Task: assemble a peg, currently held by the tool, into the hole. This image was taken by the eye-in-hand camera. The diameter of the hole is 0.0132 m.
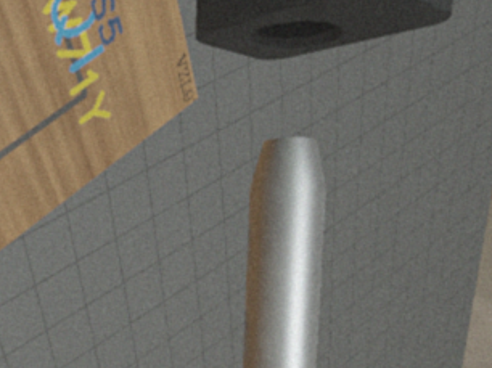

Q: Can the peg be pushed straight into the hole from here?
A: Yes. It's lined up and straight, so slide it straight in.
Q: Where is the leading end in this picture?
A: (289, 141)
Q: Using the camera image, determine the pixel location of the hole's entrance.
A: (294, 35)
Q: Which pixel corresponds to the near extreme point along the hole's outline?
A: (294, 24)
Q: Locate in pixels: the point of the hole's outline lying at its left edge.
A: (253, 38)
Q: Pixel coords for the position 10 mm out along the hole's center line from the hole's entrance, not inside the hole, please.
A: (291, 99)
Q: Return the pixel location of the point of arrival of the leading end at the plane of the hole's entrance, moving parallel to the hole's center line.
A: (294, 36)
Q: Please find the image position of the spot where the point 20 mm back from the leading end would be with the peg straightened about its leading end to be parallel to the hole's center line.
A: (284, 260)
